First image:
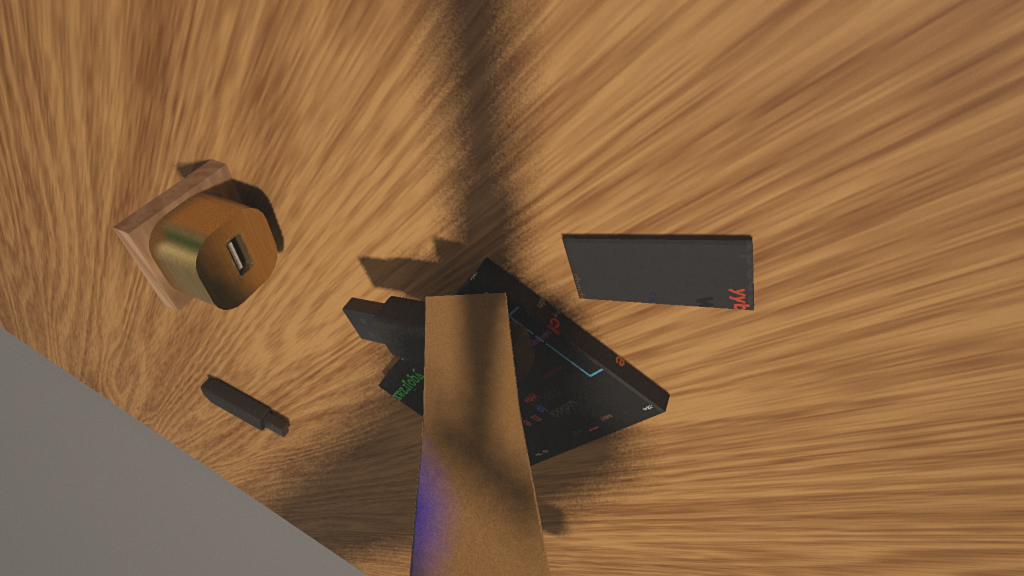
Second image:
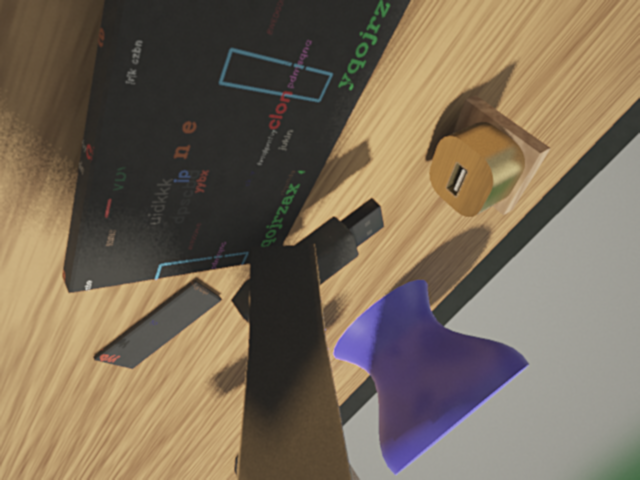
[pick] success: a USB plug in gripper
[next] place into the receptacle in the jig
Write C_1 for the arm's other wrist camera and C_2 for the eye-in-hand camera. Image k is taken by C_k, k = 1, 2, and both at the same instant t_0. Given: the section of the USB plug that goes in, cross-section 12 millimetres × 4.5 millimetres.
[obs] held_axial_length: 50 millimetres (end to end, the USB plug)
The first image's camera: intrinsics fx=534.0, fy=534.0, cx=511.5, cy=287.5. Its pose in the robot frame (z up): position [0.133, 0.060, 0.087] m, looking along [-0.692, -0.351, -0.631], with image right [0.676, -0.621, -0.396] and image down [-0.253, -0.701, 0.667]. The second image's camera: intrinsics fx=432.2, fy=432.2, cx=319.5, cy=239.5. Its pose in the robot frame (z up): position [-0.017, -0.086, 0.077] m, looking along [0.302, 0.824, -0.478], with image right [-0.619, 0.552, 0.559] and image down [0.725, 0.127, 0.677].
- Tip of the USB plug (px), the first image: (356, 318)
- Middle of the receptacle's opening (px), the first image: (240, 255)
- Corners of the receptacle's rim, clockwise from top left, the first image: (225, 244), (239, 232), (253, 265), (241, 276)
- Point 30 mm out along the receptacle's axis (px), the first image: (331, 290)
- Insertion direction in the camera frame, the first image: [-0.92, -0.32, 0.23]
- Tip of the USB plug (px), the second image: (378, 212)
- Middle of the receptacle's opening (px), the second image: (456, 180)
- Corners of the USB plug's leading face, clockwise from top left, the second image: (371, 196), (381, 205), (385, 227), (375, 218)
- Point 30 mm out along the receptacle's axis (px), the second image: (390, 214)
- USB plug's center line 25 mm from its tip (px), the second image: (312, 261)
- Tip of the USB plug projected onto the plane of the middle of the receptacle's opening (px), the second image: (464, 168)
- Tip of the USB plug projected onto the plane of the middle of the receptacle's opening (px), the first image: (244, 273)

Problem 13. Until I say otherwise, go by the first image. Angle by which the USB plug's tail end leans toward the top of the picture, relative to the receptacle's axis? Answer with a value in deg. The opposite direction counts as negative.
8

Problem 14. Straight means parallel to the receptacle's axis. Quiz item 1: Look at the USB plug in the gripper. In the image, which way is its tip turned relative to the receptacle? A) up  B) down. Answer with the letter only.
B

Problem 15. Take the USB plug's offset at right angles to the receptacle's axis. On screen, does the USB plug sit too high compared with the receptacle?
No

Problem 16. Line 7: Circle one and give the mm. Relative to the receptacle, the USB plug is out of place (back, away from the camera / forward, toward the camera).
Back, away from the camera, 5 mm

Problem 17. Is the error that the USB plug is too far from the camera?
Yes

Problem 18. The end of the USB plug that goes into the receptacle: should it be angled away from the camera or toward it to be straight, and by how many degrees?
Toward the camera, 15°
